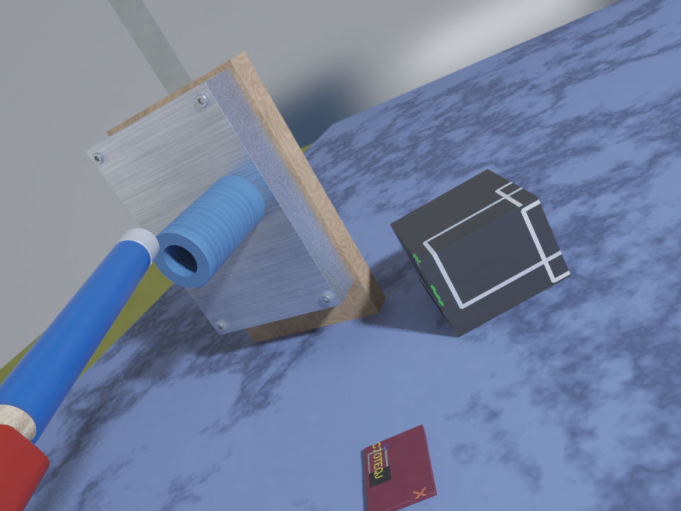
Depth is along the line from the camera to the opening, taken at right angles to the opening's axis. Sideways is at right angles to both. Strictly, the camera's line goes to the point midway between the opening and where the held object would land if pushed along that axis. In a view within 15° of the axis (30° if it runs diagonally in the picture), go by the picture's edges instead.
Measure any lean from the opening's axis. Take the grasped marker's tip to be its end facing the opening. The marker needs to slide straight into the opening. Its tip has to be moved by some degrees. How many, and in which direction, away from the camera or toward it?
20 degrees, toward the camera.
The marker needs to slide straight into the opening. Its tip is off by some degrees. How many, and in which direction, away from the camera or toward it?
20 degrees, away from the camera.
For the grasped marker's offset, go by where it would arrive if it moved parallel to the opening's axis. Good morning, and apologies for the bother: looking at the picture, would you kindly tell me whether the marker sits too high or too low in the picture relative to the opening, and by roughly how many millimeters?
Too high, by 14.6 mm
